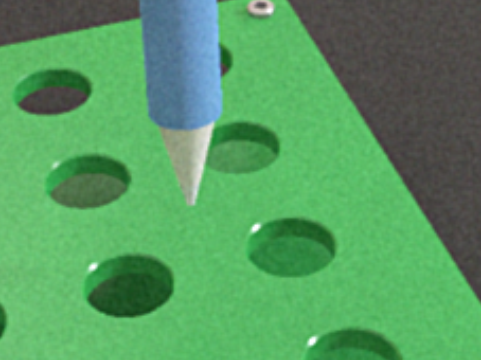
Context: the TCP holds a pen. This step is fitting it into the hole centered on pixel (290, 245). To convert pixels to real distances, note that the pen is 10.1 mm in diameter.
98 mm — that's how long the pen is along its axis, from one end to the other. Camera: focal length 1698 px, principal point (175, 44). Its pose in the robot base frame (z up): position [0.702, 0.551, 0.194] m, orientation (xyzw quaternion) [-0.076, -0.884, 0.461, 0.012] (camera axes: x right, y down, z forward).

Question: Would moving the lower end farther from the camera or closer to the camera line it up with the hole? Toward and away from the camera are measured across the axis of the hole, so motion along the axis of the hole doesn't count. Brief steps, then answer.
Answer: Lower end at (190, 203), hole at (290, 245)
Gap along the axis ≈ 12.6 mm
Pushed straight in, it lands at (194, 270)
Its miss has a component of 21.6 px closer to the camera
Scale that way ≈ 4.67 px/mm
Offset = 21.6 / 4.67 = 4.6 mm
So: Farther

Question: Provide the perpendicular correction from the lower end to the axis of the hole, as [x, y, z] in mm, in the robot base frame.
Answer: [-14.7, -2.4, 0.0]

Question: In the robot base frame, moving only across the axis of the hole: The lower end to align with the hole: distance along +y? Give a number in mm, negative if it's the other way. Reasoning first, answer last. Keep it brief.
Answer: Move right ≈ 14.1 mm, along [-0.99, 0.15, 0.00]
Move farther from the camera ≈ 4.6 mm, along [-0.15, -0.99, 0.00]
y: 14.1 × 0.15 + 4.6 × -0.99 = -2.4 mm
So: -2.4

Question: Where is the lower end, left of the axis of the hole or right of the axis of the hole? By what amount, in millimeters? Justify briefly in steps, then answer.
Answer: Lower end at (190, 203), hole at (290, 245)
Gap along the axis ≈ 12.6 mm
Pushed straight in, it lands at (194, 270)
Its miss has a component of 97.1 px left
Scale that way ≈ 6.88 px/mm
Offset = 97.1 / 6.88 = 14.1 mm
So: Left, 14.1 mm

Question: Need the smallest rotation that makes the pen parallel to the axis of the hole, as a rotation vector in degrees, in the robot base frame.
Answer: [-5, 0, 0]

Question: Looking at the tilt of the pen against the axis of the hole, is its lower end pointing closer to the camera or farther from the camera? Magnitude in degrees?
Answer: Closer, 5°

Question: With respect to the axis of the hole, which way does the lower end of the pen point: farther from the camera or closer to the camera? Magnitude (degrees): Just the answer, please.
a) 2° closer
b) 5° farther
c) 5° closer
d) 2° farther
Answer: c
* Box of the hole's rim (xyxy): [246, 216, 335, 276]
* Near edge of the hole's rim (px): (292, 276)
